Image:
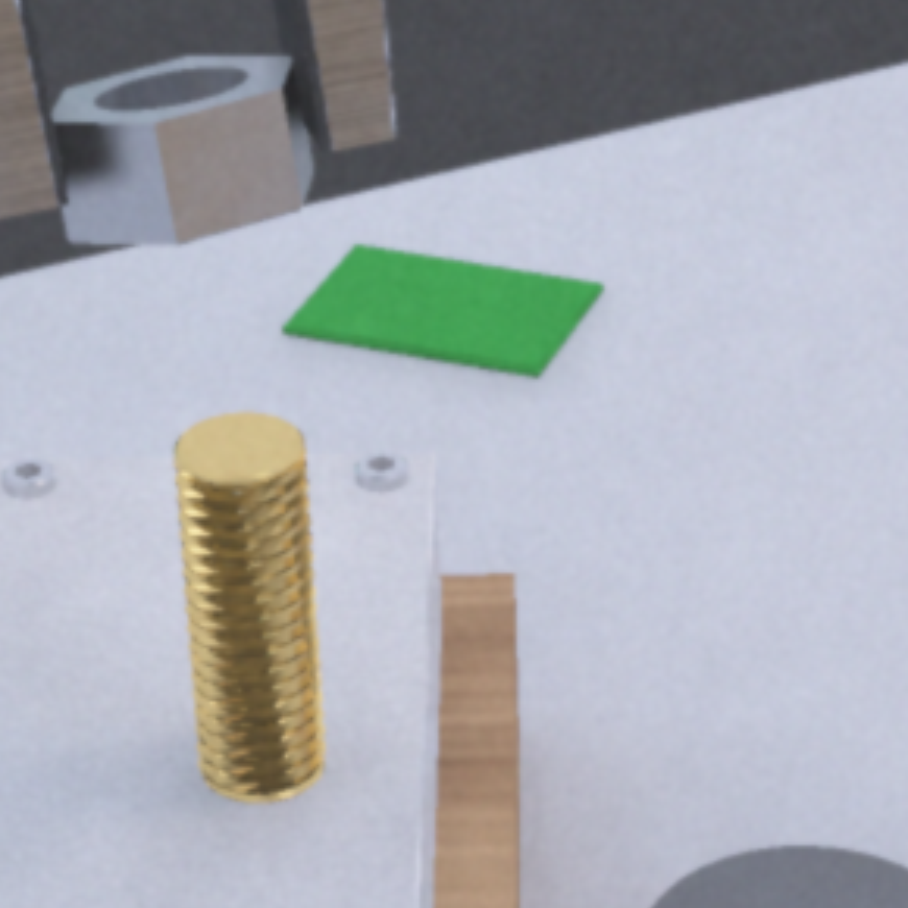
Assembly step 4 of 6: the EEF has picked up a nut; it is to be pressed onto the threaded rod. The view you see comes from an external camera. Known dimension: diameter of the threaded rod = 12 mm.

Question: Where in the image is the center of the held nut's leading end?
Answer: (193, 208)
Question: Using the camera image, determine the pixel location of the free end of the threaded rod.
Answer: (239, 443)
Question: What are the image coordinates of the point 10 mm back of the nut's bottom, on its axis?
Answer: (171, 91)
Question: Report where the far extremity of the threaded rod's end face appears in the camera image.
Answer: (236, 410)
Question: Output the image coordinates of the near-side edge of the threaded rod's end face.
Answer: (242, 477)
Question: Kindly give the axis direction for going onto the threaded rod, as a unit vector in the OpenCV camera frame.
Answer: [0.04, 0.86, 0.51]
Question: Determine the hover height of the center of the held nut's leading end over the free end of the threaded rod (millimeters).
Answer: 27 mm
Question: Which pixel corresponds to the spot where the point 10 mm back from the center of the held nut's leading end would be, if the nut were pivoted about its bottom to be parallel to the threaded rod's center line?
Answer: (185, 98)
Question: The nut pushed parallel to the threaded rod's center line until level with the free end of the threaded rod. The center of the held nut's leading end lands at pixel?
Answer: (215, 486)
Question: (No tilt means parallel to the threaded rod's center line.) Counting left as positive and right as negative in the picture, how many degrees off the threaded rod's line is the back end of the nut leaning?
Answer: 6°
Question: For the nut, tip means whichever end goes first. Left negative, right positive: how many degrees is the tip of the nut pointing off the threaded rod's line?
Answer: 6°
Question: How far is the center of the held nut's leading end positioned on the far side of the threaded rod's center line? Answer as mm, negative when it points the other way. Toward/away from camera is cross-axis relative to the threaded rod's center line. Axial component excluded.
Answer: -7
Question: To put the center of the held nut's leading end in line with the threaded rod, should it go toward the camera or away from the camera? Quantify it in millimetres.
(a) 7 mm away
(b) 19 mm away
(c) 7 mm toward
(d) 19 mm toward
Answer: a
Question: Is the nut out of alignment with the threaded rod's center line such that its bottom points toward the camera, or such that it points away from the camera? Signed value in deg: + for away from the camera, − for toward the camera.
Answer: -12
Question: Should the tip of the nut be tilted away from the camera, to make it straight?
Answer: Yes
